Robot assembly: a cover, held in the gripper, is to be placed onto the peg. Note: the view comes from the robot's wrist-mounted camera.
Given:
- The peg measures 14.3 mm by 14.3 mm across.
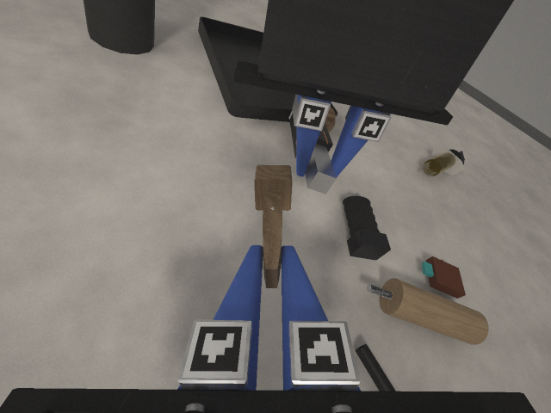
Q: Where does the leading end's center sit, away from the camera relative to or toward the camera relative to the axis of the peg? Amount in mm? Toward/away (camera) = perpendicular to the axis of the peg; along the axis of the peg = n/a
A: 10 mm toward
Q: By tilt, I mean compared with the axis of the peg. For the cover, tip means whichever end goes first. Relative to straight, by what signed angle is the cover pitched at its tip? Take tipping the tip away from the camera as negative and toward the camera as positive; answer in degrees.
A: -5.2°
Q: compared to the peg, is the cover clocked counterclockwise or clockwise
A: counterclockwise
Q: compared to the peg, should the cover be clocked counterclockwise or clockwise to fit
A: clockwise
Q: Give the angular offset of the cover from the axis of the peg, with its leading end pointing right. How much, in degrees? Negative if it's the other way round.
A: 0.4
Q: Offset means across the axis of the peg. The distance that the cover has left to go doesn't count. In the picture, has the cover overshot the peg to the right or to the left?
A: It has overshot to the left.
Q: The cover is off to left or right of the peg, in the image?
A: Left
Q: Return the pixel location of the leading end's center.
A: (273, 180)
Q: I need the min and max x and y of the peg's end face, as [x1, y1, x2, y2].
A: [307, 171, 336, 194]
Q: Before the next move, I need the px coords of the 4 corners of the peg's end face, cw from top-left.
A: (317, 171), (336, 178), (325, 194), (307, 187)
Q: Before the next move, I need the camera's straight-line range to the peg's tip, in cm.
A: 18.4 cm
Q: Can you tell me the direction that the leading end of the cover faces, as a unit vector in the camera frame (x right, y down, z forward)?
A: [0.00, -0.58, 0.82]
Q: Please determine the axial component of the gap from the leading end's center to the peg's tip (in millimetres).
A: 2
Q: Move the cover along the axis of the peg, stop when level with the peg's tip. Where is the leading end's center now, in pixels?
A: (273, 177)
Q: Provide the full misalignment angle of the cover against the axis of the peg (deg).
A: 5.2
